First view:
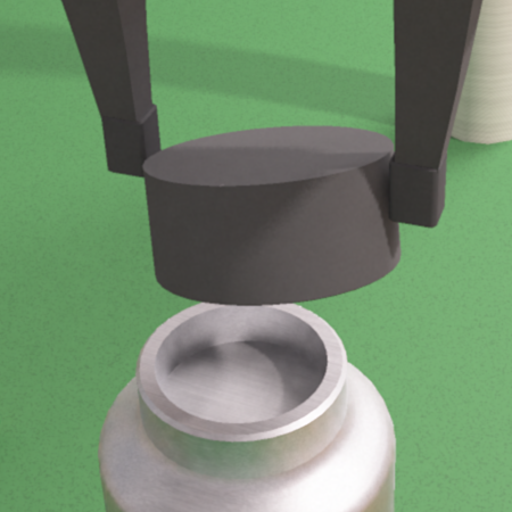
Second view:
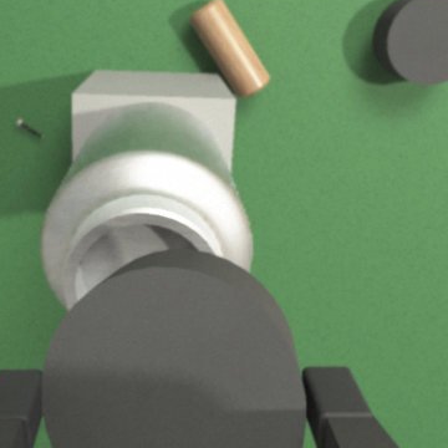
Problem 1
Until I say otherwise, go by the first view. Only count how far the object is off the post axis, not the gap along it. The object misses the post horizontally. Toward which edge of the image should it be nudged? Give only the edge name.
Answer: left

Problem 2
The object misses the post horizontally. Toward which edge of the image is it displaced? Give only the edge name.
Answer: right

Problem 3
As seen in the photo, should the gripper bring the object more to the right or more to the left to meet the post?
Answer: It should bring it more to the left.

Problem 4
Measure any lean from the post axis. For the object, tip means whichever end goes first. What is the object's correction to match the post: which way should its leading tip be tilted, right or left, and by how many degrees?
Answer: Left, 2.2 degrees

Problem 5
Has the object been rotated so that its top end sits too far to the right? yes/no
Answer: no

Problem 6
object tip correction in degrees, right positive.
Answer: -2.2

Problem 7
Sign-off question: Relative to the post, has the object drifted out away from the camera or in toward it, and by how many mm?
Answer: In toward the camera, 5.7 mm

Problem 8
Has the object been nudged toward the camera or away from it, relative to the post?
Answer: Toward it

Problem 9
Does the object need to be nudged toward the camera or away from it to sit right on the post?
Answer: Away from it

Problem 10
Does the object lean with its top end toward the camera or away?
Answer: away

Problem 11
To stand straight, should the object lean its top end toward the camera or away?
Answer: toward
